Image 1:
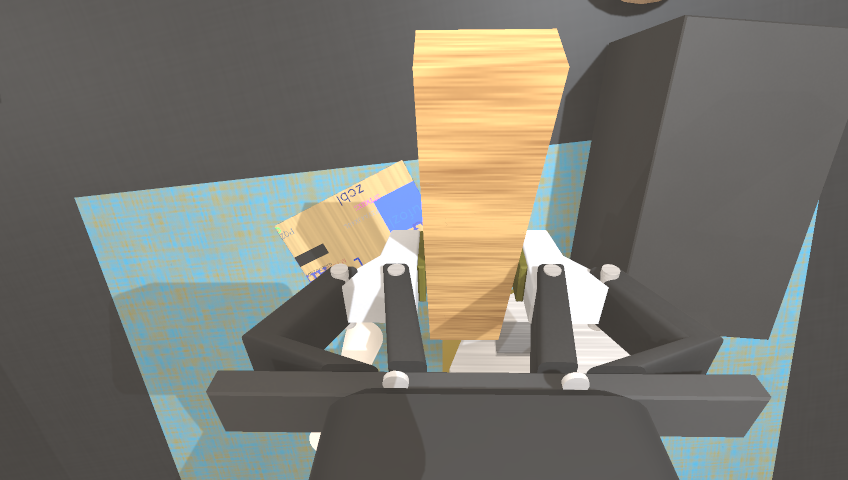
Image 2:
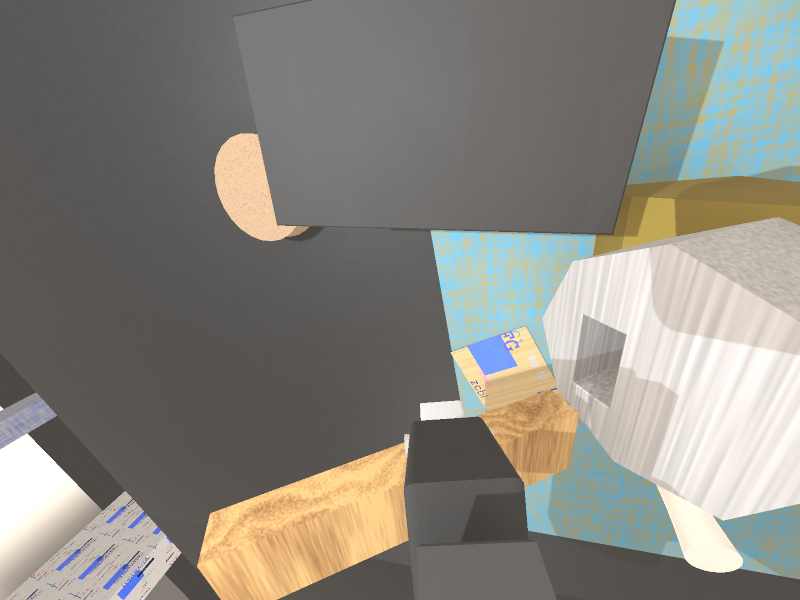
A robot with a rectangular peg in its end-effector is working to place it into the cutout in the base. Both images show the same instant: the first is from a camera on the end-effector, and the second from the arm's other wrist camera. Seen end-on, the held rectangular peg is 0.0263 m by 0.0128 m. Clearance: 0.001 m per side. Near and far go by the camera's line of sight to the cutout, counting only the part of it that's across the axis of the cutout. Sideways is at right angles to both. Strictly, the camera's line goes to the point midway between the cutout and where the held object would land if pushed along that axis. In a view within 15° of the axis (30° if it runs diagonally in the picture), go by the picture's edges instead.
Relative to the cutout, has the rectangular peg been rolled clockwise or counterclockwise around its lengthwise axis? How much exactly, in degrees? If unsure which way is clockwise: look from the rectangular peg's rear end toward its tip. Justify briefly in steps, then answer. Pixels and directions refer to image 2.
Across its tip, its midline runs from (546, 416) to (574, 441)
Matched to the cutout, that would run from (546, 416) to (574, 441)
So it's rolled about 0°
Answer: 0 degrees

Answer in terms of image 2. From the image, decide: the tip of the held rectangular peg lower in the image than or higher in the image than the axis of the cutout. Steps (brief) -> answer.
Tip at (559, 428), cutout at (595, 361)
Gap along the axis ≈ 9.6 mm
Pushed straight in, it lands at (580, 419)
Its miss has a component of 50.1 px toward the bottom of the picture
Scale that way ≈ 3.24 px/mm
Offset = 50.1 / 3.24 = 15.5 mm
Answer: Lower

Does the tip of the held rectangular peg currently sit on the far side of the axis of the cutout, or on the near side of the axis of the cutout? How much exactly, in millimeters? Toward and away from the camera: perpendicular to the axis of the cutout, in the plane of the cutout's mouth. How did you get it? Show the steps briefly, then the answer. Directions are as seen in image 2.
Image 2: tip at (559, 428), cutout at (595, 361)
Image 1: tip at (463, 324), cutout at (529, 337)
Let g be the gap along the axis, d the offset away from image 2's camera, and s the offset downward in image 2
s ≈ 15.5 mm
In image 2 it looks 21.4 mm out along the axis: 0.74 g + 0.67 d - 0.06 s = 21.4
In image 1 it looks -25.1 mm across the axis (right is positive): -0.98 d - 0.18 s = -25.1
Solving: g = 9.6 mm, d = 22.8 mm
Answer: Far side, 22.8 mm
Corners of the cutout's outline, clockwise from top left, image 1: (494, 321), (561, 321), (567, 355), (496, 355)
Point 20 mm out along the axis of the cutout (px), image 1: (538, 316)
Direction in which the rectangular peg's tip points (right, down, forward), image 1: [0.02, 0.60, 0.80]
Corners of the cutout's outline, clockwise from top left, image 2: (582, 314), (625, 335), (608, 408), (571, 381)
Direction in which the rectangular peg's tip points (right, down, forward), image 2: [0.94, -0.23, 0.24]
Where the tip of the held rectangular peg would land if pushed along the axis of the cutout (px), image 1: (462, 334)

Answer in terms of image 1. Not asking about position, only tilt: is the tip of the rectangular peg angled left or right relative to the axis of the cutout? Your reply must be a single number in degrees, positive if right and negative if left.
0
